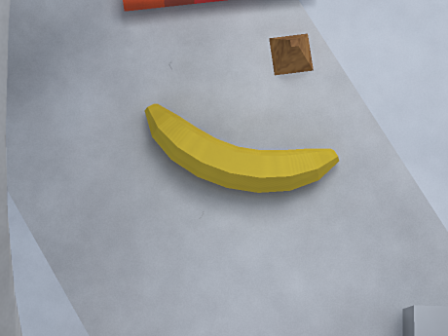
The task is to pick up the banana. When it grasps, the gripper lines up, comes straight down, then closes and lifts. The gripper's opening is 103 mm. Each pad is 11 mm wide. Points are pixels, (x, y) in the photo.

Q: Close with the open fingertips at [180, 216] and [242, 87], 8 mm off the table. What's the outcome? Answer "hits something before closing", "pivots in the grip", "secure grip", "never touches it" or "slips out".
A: secure grip
